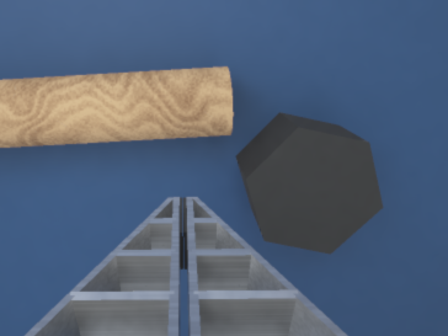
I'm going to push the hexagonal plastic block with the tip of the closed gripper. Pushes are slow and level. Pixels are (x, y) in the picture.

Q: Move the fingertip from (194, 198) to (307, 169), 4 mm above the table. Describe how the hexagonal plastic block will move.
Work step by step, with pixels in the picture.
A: In the picture, it goes mostly right.
The center of mass is at (303, 179). Projected to the push's height, it's at (296, 171).
The push's line passes through the center of mass.
Pushing right, through the center of mass, slides it with almost no turn.
Answer: It slides along with almost no turn.
